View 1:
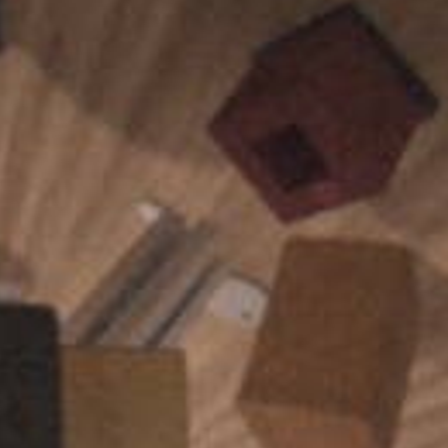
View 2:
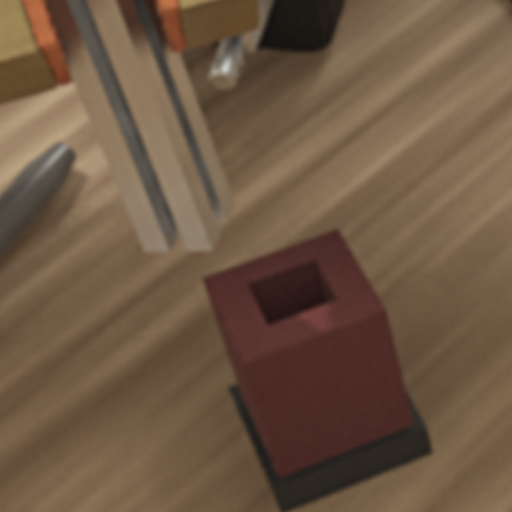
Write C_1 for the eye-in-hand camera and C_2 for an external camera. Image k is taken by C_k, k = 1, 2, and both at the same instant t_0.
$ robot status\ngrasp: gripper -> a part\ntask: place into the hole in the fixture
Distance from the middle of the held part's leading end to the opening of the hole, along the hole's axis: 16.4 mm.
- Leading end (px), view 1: (197, 241)
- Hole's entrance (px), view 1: (291, 159)
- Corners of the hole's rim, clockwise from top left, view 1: (247, 144), (296, 122), (336, 176), (286, 194)
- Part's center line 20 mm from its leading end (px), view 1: (124, 330)
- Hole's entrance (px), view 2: (291, 291)
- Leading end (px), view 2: (190, 228)
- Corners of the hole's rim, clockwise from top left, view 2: (247, 284), (314, 259), (337, 299), (267, 325)
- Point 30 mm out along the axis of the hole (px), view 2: (243, 124)
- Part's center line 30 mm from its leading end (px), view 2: (117, 42)
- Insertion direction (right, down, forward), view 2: [0.11, 0.75, 0.66]
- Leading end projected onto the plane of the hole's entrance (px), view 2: (219, 316)
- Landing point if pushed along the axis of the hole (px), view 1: (241, 177)
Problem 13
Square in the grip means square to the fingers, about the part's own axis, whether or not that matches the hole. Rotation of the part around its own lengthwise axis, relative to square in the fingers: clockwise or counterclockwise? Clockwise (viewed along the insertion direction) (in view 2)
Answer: Clockwise
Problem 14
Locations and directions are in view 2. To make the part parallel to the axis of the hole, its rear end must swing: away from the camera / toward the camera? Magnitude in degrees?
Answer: Toward, 3 deg
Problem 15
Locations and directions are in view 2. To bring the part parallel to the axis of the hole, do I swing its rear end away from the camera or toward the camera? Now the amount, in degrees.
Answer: Toward, 3 deg
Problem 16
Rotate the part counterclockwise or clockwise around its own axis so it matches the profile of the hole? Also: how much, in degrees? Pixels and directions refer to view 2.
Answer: Counterclockwise, 34 deg
